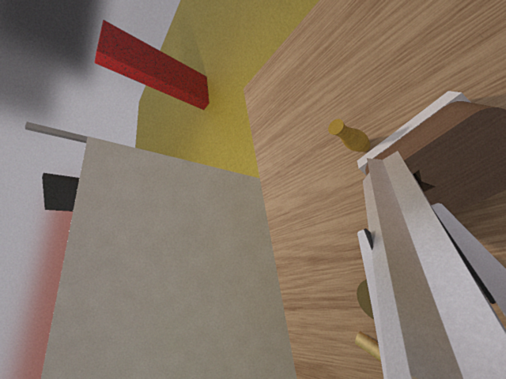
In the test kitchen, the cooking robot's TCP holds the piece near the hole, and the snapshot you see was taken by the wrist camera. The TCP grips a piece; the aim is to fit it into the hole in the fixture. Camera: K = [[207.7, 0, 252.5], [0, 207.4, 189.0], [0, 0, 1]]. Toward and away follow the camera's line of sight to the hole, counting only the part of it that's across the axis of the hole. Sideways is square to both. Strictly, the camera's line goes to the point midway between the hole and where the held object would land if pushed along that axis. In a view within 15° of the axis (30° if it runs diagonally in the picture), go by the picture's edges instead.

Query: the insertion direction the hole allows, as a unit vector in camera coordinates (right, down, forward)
[0.35, -0.44, 0.83]

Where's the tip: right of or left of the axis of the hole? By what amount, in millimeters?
Left, 7.3 mm

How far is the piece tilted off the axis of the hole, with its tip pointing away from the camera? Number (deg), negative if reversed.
-0.9

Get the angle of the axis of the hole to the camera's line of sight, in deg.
29.4°

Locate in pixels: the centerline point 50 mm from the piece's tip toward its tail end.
(402, 221)

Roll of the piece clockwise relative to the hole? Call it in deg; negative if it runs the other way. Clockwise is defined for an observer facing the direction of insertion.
10.1

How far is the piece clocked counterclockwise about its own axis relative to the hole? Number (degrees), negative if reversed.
-10.1

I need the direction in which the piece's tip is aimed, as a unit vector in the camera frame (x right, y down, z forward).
[0.37, -0.47, 0.80]

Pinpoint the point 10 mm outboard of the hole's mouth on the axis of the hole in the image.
(414, 194)

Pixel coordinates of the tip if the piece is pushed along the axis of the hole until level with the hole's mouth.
(377, 156)

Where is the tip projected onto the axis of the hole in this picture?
(423, 208)

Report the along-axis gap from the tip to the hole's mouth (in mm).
28.0 mm

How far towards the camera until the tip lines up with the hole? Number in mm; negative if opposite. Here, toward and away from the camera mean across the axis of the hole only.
-32.2

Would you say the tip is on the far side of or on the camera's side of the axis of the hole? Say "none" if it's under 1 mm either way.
Camera's side

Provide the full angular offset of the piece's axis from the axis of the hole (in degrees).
2.6°
